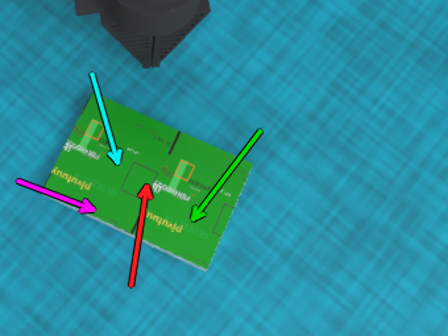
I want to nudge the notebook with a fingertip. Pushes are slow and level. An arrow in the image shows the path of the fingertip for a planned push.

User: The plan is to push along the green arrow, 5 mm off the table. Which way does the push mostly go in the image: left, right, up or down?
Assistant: down

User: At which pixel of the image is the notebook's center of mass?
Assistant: (147, 179)

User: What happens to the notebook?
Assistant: It slides, and turns clockwise by about 35° (seen from above).
